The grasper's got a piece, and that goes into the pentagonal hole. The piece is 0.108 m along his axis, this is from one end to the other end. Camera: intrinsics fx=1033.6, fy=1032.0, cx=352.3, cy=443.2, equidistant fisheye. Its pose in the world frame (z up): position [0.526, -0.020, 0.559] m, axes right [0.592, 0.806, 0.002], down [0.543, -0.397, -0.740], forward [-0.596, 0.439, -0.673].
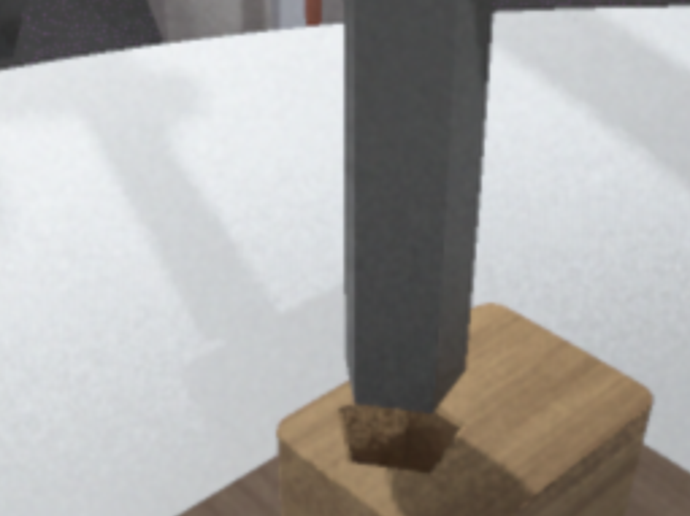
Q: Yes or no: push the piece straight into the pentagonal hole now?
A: Yes. It's lined up and straight, so push it straight in.
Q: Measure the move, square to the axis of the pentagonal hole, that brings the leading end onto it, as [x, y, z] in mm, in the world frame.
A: [-0.1, -0.2, 0.0]
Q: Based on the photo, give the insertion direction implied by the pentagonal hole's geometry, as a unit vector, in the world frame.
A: [0.00, 0.00, -1.00]
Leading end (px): (401,375)
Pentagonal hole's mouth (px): (398,430)
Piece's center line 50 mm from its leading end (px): (410,153)
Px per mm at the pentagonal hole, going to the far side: 3.1
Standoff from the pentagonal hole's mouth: 14.9 mm
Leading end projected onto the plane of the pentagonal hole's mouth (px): (399,430)
